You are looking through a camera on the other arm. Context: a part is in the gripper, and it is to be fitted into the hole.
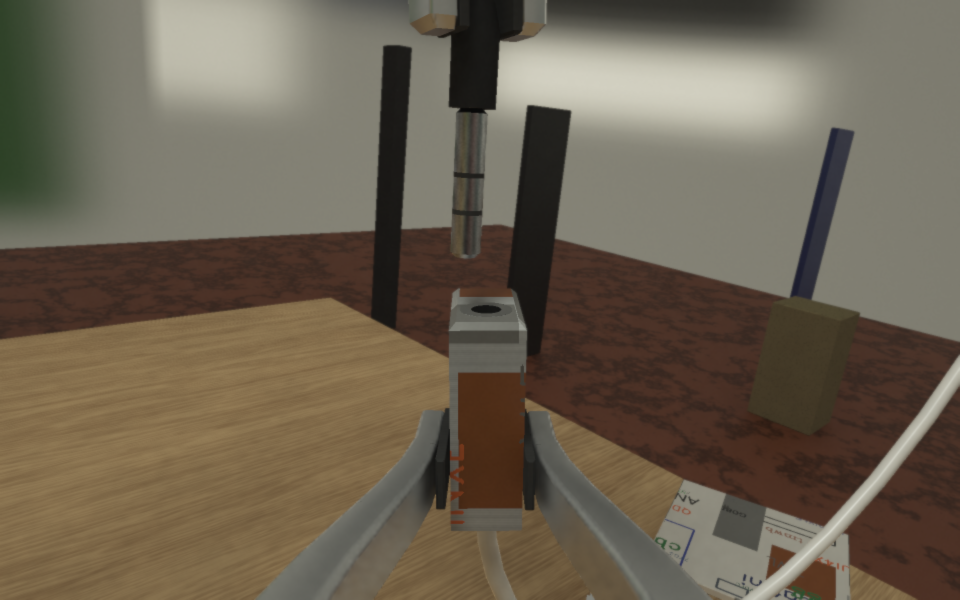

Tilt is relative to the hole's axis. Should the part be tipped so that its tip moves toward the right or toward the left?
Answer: Its tip should move toward the right.
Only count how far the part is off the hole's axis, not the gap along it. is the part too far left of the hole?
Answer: yes
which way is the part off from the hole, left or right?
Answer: left
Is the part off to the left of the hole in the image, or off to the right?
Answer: It's off to the left.
